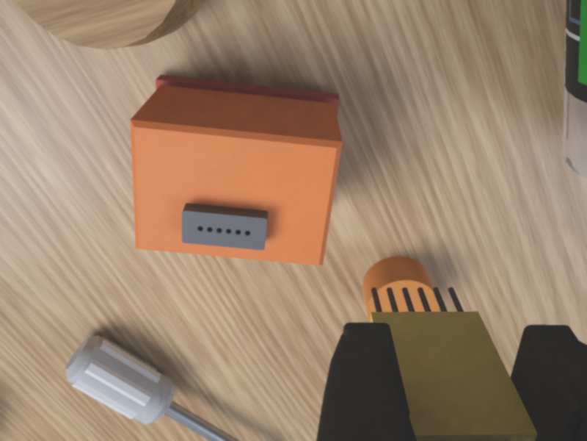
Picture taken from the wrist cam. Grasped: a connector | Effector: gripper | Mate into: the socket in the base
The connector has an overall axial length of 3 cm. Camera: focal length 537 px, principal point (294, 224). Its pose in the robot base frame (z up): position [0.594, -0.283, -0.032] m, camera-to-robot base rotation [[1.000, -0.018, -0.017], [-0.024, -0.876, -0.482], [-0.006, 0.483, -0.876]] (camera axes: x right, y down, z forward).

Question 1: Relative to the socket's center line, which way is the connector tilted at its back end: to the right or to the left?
Right

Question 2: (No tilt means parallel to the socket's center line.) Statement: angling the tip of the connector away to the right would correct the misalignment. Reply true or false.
true
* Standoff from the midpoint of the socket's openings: 53.2 mm
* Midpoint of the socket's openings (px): (224, 231)
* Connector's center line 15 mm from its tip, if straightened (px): (432, 352)
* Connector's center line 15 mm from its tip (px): (434, 355)

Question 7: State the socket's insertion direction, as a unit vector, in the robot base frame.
[0.00, 0.00, -1.00]

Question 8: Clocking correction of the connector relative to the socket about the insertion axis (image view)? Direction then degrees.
CW 5 deg

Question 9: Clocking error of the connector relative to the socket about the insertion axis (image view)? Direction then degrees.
CCW 5 deg
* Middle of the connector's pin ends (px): (412, 289)

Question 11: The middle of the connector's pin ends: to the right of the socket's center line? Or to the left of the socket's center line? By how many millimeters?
38.5 mm right

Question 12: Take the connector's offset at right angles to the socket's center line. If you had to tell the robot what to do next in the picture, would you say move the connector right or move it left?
I'd say move it left.

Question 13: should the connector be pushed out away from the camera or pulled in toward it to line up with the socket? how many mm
pushed out away from the camera, 19.4 mm
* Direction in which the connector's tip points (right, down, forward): [-0.02, -0.51, 0.86]

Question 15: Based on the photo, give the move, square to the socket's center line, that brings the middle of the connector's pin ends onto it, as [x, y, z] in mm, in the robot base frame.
[-39.0, -18.3, 0.0]

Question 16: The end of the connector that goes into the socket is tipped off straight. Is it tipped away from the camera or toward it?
toward

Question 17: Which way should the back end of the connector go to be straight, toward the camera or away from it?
Toward the camera, by 2°.

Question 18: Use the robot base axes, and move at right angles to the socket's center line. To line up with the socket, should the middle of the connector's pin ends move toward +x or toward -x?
-x
